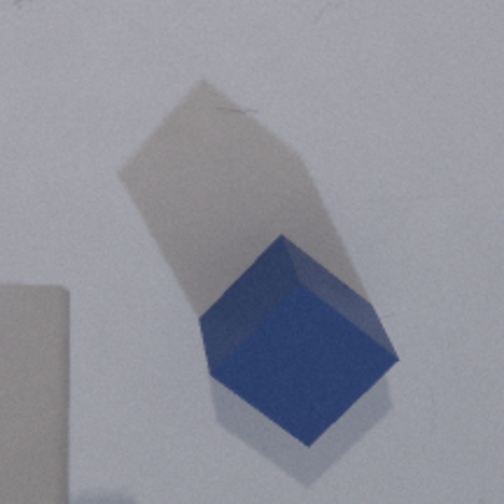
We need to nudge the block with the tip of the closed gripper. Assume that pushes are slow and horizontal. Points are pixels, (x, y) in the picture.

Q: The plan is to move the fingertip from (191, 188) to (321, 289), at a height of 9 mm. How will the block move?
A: It slides, and turns clockwise by about 50° (seen from above).
